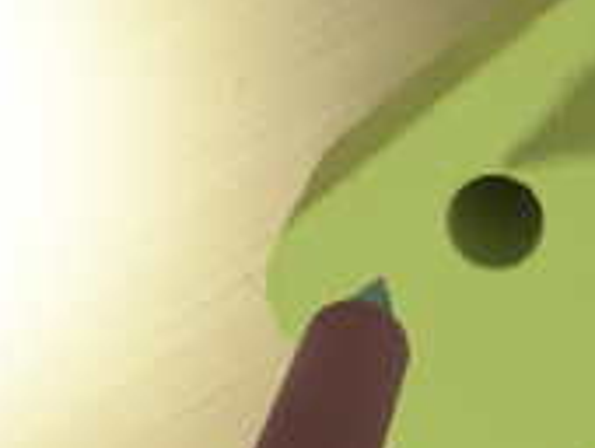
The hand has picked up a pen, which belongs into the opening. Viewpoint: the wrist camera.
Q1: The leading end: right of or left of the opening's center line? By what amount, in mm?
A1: left, 8.9 mm
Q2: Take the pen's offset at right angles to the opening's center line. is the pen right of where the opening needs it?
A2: no
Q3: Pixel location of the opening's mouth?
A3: (496, 222)
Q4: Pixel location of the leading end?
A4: (380, 281)
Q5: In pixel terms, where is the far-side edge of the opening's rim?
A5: (482, 266)
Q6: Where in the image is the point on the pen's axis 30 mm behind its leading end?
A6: (338, 398)
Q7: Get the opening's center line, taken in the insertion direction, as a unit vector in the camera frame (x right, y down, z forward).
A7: [0.01, -0.46, 0.89]
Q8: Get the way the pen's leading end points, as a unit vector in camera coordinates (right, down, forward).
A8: [0.01, -0.46, 0.89]
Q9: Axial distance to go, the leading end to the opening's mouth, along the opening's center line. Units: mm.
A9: 19.7 mm
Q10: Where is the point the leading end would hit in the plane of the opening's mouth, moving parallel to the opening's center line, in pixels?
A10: (403, 219)
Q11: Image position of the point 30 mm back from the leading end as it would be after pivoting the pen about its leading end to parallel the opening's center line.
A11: (338, 398)
